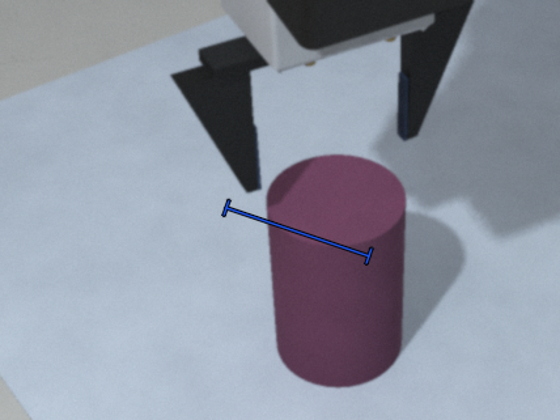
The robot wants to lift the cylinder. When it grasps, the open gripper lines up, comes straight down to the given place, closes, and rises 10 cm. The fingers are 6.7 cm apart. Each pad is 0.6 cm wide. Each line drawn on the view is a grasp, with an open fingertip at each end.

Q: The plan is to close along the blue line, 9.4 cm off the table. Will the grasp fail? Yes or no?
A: Yes
